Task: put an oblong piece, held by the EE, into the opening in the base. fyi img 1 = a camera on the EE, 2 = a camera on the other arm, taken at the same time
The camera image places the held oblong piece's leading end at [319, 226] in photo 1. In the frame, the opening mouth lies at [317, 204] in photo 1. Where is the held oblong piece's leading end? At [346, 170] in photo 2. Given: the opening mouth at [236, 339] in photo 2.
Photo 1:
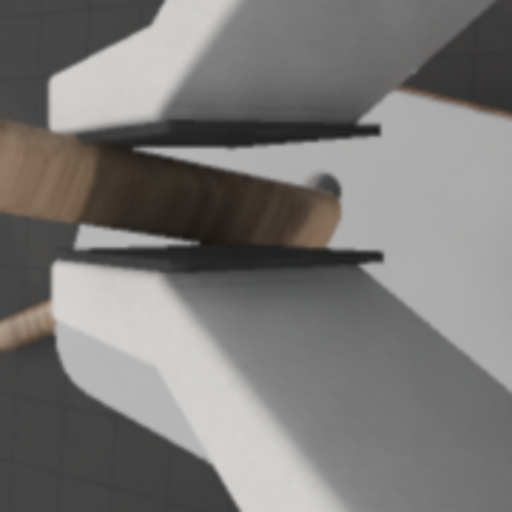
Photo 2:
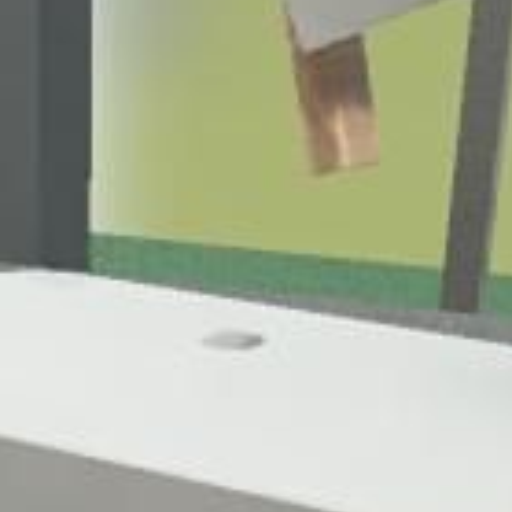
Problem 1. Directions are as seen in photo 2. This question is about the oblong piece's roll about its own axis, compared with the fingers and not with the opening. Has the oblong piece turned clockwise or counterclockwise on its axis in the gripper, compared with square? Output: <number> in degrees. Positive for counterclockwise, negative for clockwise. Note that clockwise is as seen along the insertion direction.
-30

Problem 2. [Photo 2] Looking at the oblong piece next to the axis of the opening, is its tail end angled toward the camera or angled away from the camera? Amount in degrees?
away, 7°

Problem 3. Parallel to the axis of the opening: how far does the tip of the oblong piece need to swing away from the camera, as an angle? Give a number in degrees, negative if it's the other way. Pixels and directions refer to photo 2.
+7

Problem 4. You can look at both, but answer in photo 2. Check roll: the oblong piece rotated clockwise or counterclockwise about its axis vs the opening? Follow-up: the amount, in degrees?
clockwise, 14°

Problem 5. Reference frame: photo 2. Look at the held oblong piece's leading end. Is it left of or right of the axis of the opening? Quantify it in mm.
right, 9.6 mm

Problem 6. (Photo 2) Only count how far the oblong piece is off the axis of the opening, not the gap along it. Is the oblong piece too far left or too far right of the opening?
right

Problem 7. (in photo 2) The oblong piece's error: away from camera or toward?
Toward the camera.

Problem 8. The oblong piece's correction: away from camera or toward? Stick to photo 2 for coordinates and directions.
Away from the camera.

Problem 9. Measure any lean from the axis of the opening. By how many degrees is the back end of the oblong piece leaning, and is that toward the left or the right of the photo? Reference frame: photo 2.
14°, toward the left.

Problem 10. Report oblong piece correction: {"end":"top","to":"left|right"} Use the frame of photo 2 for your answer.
{"end":"top","to":"right"}
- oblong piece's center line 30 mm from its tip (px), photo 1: [94, 184]
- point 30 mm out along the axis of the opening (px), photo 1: [178, 189]
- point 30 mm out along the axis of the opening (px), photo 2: [252, 23]
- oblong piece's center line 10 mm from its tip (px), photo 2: [329, 58]
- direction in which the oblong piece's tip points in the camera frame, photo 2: [0.17, 0.95, 0.25]
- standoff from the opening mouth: 17.9 mm
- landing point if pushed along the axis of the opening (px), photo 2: [332, 357]
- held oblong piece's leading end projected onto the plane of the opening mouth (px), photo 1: [392, 232]
